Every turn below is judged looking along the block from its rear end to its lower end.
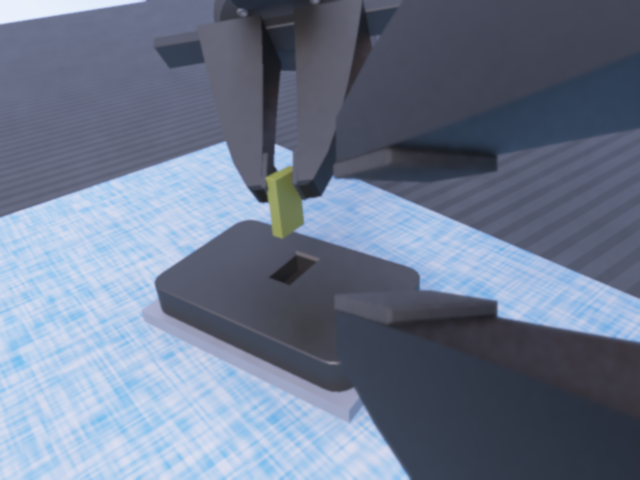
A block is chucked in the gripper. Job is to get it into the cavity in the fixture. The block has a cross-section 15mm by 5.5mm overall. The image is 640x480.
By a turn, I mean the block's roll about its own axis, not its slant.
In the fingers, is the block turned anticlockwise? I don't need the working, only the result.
No
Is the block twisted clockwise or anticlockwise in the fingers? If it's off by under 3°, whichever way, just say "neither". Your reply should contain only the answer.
Clockwise
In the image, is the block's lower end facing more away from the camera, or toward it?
Away
